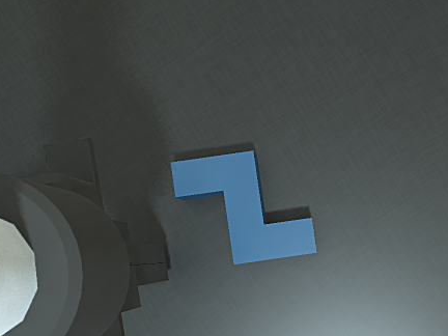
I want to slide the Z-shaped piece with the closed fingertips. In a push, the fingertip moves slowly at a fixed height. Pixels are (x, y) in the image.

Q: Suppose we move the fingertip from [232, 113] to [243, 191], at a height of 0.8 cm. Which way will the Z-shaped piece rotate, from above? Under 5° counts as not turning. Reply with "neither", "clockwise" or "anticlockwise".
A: neither
